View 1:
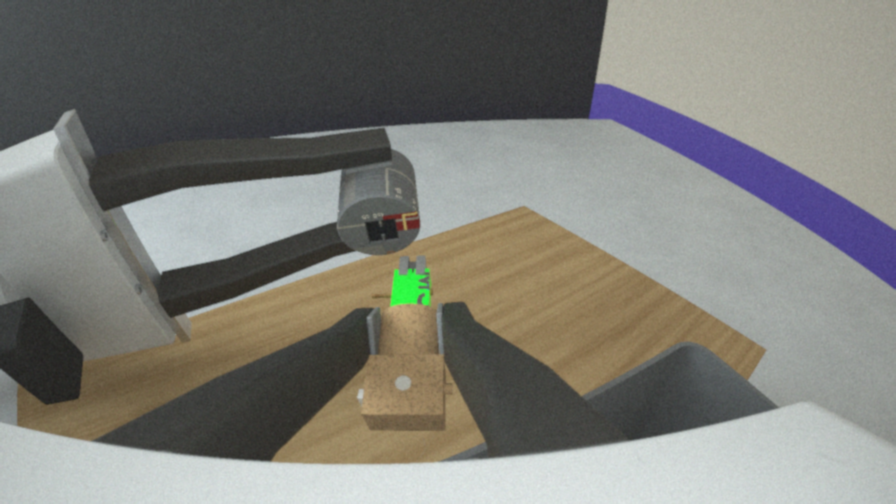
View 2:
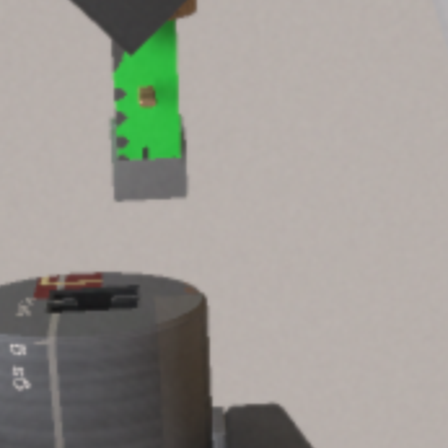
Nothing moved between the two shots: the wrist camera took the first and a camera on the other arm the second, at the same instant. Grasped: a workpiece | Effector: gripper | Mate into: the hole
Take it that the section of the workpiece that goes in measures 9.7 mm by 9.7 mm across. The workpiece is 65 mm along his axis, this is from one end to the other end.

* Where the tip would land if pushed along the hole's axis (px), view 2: [154, 275]
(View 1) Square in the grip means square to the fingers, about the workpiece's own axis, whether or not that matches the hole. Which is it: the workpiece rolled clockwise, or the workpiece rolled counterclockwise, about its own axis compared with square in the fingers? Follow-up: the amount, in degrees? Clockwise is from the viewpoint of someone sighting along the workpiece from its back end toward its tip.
0 degrees
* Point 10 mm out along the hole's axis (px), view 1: [382, 249]
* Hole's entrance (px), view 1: [382, 231]
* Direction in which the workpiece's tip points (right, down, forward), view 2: [0.03, 0.94, 0.33]
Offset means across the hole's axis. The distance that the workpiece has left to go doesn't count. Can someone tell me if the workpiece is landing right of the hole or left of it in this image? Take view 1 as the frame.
It's landing right of it.
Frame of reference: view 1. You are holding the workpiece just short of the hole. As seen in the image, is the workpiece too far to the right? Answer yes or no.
Yes
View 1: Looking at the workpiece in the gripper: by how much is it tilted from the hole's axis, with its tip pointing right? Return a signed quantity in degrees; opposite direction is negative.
7
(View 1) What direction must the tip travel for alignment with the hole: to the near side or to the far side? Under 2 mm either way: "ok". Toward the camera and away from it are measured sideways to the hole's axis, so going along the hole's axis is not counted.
Near side
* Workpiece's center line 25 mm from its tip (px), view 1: [410, 317]
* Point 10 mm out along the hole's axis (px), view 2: [89, 222]
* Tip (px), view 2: [149, 189]
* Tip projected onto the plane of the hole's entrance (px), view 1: [411, 241]
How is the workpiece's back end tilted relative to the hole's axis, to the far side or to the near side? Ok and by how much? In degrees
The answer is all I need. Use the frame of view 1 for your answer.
1 degree to the far side
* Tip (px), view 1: [414, 263]
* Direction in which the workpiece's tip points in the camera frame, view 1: [0.00, -0.74, 0.68]
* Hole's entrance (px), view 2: [94, 298]
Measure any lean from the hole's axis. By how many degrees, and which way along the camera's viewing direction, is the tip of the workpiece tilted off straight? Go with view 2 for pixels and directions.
7° away from the camera
